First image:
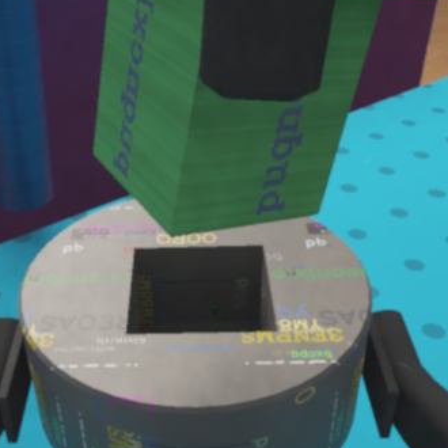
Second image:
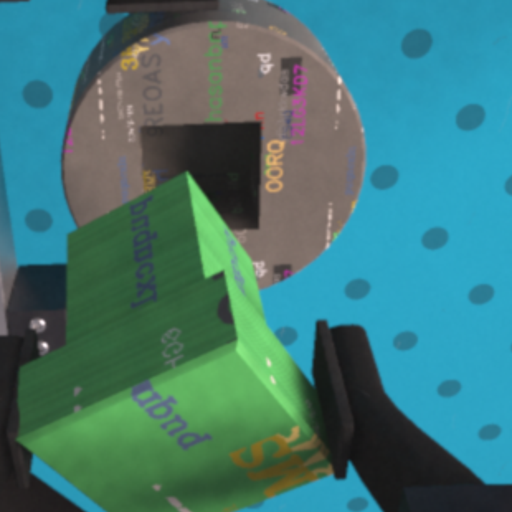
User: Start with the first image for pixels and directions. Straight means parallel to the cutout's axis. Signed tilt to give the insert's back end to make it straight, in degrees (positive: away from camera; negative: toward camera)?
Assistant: -4°
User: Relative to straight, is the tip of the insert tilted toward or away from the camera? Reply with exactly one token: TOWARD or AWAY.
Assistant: TOWARD
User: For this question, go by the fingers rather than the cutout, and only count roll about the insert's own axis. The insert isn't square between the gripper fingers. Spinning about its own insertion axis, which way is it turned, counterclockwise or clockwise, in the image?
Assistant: counterclockwise
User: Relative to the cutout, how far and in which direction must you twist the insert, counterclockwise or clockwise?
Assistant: Twist it 29° clockwise.
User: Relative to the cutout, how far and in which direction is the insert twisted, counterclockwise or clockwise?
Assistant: It's twisted 29° counterclockwise.
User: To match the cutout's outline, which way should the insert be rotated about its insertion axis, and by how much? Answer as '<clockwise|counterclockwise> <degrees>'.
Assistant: clockwise 29
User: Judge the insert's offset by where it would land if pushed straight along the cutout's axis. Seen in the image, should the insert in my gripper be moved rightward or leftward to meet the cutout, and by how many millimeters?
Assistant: Leftward, 0.7 mm
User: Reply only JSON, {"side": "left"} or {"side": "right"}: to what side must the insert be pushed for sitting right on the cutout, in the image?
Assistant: {"side": "left"}
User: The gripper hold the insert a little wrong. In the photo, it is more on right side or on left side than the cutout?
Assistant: Right side
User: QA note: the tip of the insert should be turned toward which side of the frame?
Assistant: Right
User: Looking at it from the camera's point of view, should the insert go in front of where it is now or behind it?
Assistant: behind
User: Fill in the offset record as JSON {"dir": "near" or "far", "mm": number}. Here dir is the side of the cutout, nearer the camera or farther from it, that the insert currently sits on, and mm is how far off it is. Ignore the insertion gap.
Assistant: {"dir": "near", "mm": 10.3}
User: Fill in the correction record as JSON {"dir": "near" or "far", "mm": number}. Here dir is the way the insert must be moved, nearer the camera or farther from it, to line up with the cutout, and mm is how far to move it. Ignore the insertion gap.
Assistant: {"dir": "far", "mm": 10.3}
